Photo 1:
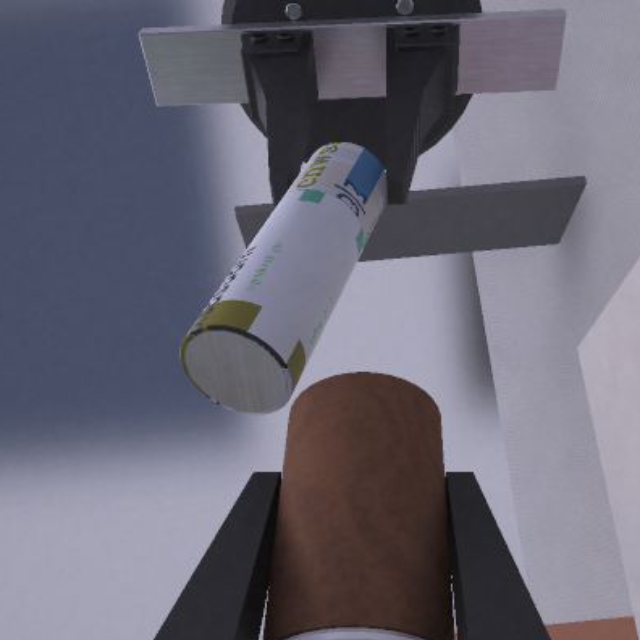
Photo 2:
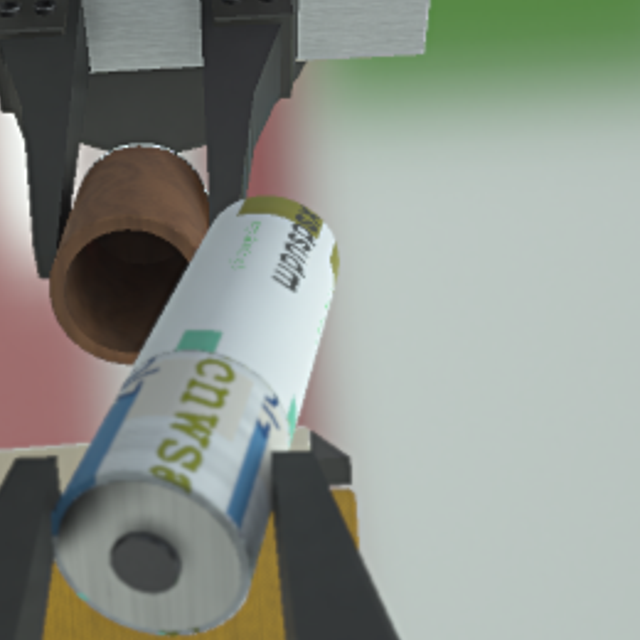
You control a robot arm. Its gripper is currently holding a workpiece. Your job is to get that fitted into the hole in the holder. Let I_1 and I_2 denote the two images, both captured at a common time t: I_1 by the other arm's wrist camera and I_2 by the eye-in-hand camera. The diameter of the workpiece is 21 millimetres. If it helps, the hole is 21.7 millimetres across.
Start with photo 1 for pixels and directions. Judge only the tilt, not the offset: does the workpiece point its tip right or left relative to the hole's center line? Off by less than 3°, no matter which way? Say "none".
Left
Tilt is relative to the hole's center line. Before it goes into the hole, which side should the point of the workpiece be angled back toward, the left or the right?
It should be angled back toward the right.
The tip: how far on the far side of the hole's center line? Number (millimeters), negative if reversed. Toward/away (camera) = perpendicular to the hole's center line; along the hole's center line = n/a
-3.0
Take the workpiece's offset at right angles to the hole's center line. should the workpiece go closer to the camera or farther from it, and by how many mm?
farther from the camera, 3.0 mm
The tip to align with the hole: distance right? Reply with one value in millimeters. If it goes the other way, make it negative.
+23.4
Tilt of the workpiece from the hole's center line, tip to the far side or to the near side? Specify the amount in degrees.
Near side, 2°
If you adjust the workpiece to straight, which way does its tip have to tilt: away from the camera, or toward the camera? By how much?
Away from the camera, 2 degrees
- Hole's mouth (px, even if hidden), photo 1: (365, 421)
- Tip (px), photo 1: (235, 373)
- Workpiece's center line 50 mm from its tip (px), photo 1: (322, 225)
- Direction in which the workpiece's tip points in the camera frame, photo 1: [-0.26, 0.67, -0.69]
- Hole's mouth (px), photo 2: (130, 292)
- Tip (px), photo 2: (271, 257)
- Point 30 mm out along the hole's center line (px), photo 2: (118, 376)
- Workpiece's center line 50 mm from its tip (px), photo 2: (194, 443)
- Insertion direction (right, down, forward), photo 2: [0.03, -0.38, 0.92]
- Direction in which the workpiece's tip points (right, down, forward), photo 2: [0.27, -0.46, 0.85]
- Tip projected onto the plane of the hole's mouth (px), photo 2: (269, 246)
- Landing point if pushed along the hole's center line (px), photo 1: (230, 396)
